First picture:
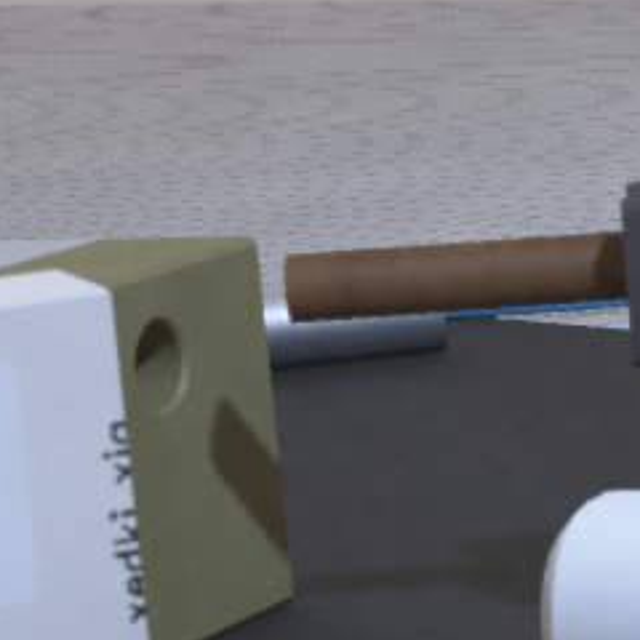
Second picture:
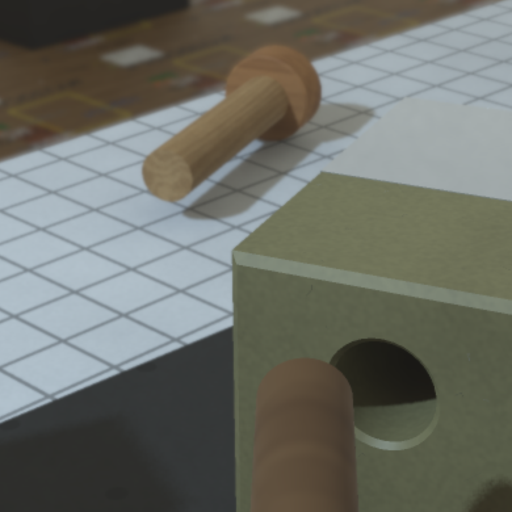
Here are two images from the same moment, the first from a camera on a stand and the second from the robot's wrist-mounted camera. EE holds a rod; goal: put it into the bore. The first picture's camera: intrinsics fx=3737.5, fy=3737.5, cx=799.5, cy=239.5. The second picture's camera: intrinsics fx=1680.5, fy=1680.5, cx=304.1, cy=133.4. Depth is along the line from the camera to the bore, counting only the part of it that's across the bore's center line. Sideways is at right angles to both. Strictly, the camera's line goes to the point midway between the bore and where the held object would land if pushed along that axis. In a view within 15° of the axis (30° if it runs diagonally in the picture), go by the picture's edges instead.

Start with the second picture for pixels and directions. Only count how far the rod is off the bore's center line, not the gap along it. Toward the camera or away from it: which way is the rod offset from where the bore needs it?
Toward

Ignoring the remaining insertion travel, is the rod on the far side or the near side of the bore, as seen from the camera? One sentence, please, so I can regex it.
It is on the near side.

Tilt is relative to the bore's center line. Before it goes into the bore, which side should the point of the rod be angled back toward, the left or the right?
It should be angled back toward the right.
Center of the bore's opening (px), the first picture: (161, 365)
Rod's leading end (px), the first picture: (289, 289)
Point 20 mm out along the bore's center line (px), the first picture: (305, 364)
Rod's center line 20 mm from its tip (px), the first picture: (458, 277)
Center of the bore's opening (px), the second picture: (381, 394)
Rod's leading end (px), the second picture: (304, 400)
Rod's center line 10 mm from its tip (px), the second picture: (304, 464)
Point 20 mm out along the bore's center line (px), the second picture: (298, 500)
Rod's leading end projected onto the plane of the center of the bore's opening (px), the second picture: (383, 309)
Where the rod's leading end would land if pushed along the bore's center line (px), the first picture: (154, 291)

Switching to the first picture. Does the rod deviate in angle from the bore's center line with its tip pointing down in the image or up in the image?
Down

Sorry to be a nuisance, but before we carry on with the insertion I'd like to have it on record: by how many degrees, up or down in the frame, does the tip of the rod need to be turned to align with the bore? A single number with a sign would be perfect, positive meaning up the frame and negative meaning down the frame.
+3°
